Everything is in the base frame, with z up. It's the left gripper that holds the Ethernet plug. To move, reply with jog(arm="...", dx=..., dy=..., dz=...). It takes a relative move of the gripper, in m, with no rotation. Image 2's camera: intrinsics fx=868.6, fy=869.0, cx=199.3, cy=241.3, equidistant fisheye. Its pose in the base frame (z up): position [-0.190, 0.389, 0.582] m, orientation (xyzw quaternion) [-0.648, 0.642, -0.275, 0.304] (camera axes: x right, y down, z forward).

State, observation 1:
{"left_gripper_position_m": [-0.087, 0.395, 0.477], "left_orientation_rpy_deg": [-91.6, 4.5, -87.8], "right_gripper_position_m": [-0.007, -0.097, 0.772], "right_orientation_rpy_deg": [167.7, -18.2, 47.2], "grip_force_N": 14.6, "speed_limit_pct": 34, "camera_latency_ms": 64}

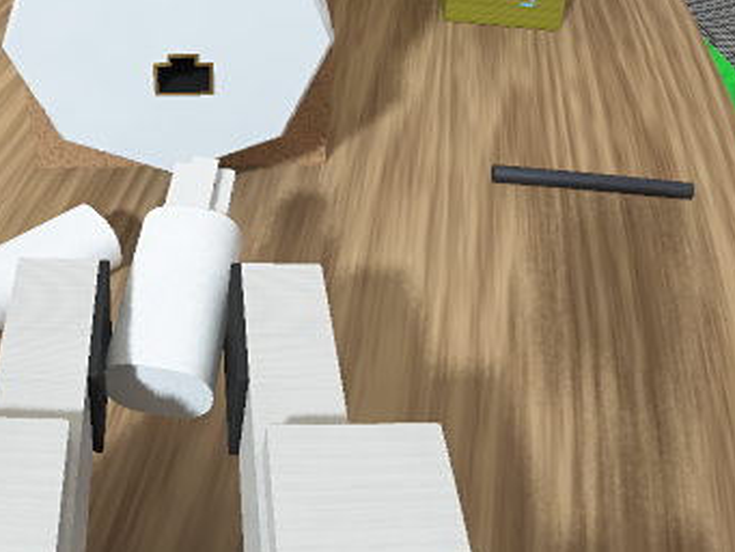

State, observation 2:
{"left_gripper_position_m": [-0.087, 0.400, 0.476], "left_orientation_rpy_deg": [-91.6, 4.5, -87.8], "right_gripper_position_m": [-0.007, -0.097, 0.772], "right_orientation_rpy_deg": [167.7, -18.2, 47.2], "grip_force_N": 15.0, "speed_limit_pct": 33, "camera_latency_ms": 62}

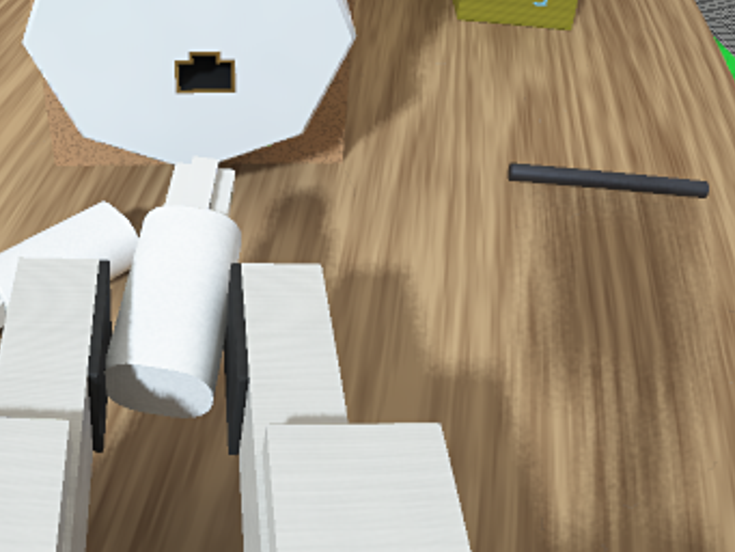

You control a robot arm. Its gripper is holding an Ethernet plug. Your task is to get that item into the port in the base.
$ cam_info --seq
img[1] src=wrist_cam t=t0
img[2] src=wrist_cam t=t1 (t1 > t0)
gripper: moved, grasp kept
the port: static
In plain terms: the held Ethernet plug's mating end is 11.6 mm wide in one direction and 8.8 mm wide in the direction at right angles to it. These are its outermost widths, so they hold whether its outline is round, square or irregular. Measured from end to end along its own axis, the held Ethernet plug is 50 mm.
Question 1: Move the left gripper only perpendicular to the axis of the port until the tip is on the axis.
jog(arm="left", dx=0.000, dy=0.001, dz=0.001)
